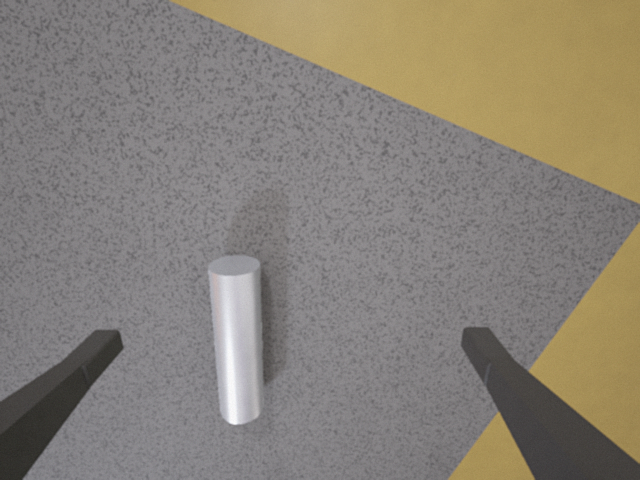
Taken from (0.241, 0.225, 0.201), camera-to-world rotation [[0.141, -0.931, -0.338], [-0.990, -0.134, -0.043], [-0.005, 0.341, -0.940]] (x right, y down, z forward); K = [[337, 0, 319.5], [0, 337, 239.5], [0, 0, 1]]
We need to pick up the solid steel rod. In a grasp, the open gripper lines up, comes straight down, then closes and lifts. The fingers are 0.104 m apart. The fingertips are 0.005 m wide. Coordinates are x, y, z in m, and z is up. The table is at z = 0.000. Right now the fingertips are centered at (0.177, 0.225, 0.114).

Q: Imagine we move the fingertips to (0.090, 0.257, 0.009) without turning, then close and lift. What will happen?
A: It's held firmly, and lifts cleanly.

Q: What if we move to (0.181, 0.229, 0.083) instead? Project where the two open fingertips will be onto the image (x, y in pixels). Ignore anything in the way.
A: (156, 280) and (424, 277)

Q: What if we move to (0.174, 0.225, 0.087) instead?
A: (162, 300) and (431, 298)

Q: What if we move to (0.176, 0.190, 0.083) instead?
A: (256, 304) and (517, 302)

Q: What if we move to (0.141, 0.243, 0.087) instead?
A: (121, 364) and (370, 362)

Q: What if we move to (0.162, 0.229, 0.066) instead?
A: (173, 300) and (401, 299)

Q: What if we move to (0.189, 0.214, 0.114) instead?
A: (159, 310) and (510, 307)
